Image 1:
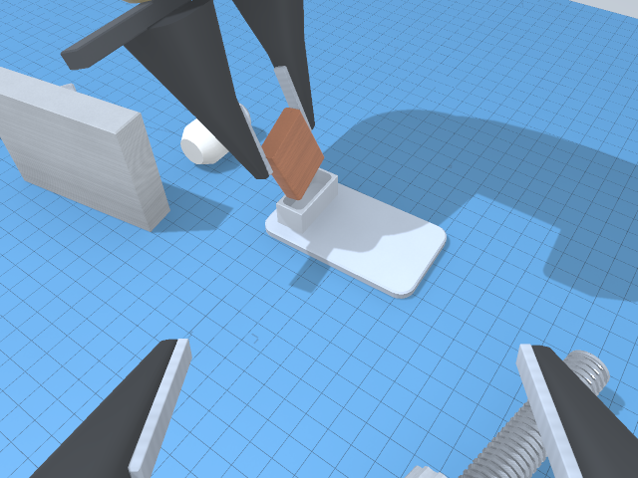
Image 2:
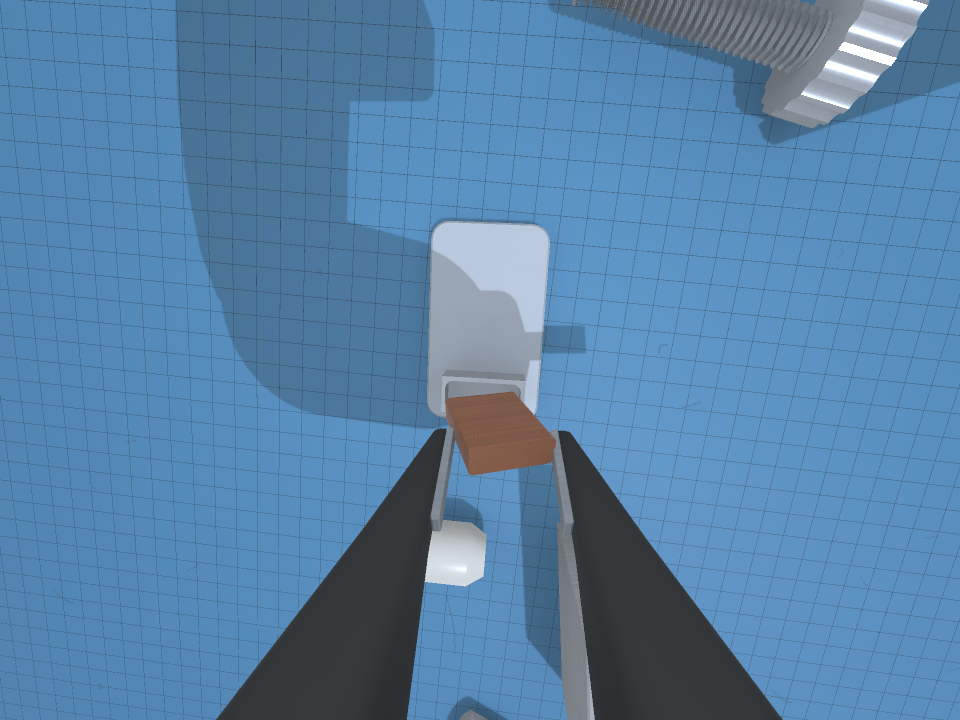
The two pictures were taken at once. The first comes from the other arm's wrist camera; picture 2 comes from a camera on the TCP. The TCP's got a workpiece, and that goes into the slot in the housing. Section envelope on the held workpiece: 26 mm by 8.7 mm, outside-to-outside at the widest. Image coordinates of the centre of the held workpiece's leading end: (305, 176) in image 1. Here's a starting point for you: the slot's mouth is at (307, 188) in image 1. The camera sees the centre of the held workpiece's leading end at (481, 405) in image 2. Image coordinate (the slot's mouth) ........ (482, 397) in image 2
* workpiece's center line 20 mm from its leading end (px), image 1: (290, 150)
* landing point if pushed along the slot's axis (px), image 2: (482, 399)
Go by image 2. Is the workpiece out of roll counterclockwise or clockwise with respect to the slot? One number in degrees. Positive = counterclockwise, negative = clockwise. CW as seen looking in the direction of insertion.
3
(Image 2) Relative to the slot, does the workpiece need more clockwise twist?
Yes.
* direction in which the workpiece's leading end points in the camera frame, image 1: [0.31, 0.47, 0.83]
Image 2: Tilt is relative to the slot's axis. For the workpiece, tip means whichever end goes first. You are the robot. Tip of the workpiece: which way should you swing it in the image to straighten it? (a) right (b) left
a
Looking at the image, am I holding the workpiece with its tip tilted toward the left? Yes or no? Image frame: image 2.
Yes
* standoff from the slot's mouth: 8 mm
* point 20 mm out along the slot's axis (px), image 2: (479, 413)
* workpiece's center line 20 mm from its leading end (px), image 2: (498, 433)
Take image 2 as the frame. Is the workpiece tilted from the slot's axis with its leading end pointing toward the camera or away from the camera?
toward
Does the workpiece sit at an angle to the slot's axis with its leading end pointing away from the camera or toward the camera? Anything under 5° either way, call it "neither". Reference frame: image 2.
toward
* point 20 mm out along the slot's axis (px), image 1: (306, 156)
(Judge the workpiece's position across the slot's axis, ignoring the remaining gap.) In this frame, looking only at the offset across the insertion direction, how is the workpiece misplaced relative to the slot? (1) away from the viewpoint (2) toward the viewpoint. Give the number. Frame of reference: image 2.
1
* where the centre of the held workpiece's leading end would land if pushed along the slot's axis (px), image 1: (305, 188)
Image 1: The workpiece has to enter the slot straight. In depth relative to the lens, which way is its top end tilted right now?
Toward the lens
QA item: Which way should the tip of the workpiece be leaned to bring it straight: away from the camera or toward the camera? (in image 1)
The tip should be leaned 11° toward the camera.
